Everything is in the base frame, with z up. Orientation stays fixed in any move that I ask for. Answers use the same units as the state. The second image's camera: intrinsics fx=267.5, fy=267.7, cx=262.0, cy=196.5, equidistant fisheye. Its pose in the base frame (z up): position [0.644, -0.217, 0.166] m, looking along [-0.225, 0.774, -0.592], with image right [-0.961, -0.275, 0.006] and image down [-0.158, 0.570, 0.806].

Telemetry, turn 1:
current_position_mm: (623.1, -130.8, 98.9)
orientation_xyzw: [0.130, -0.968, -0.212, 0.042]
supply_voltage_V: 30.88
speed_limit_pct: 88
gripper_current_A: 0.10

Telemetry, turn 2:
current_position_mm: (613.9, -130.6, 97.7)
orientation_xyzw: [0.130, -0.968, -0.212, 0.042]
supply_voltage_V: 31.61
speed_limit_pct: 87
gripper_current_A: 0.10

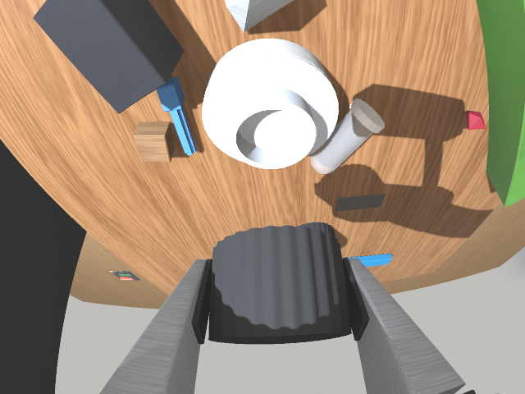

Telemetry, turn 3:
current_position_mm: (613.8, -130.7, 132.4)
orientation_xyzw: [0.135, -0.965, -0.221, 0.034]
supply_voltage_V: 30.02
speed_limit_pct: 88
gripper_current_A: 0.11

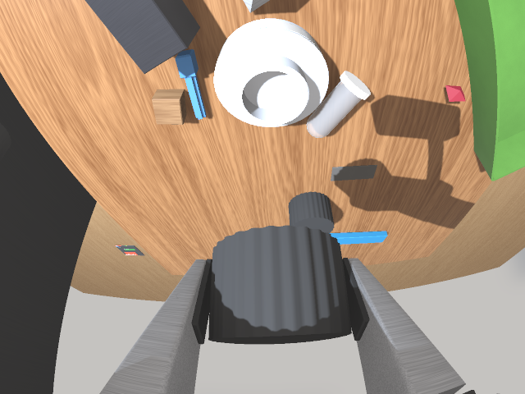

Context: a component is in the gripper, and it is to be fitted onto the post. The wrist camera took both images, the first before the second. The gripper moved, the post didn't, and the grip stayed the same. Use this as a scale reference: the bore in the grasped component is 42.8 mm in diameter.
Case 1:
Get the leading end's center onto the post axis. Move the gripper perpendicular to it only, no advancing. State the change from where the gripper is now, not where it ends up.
(1.8, -9.4, 0.0)
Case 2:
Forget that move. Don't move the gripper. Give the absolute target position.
(613.8, -130.7, 132.4)
